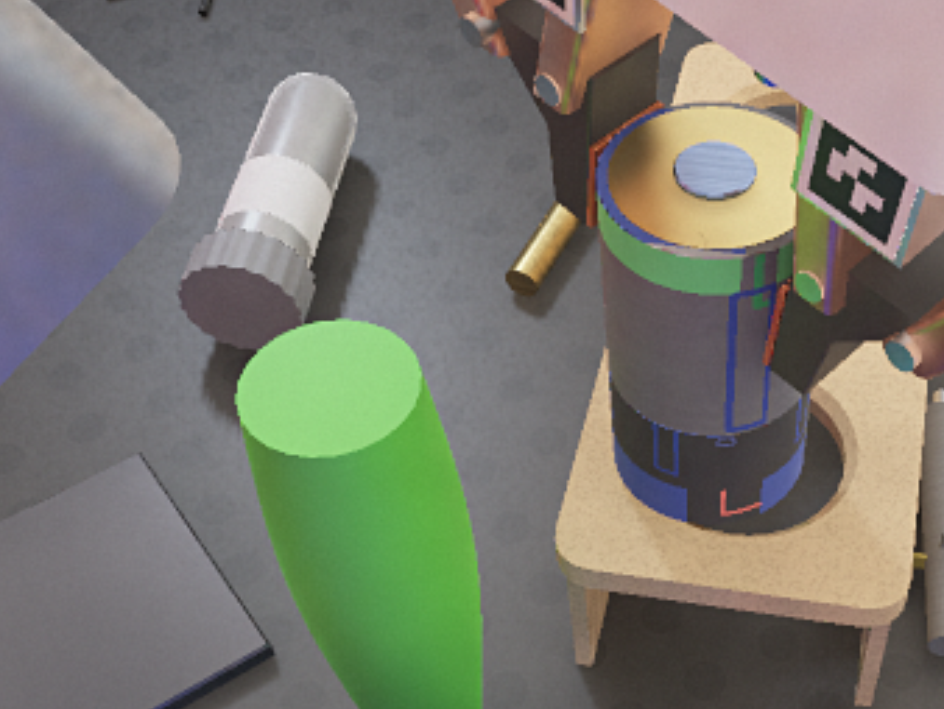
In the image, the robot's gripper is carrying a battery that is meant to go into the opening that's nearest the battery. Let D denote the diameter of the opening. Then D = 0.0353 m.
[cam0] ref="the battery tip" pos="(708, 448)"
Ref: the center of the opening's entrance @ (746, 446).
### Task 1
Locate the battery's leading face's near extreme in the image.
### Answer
(704, 525)

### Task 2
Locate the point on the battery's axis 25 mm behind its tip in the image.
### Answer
(711, 350)

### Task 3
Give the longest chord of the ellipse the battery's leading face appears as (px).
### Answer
190 px

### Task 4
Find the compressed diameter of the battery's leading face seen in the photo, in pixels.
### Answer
148 px

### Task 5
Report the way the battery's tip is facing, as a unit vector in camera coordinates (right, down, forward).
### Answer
[-0.03, 0.61, 0.80]

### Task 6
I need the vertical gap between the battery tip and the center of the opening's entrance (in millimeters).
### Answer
1 mm

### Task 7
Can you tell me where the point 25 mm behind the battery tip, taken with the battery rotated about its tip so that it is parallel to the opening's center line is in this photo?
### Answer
(712, 351)

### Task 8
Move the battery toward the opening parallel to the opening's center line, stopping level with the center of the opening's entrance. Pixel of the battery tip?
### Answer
(708, 453)

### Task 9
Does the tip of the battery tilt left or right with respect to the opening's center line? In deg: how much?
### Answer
0°

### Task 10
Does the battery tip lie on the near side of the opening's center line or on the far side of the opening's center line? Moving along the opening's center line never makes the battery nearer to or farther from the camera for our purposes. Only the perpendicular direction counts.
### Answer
near side

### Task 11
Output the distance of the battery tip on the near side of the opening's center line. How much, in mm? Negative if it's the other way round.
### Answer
2
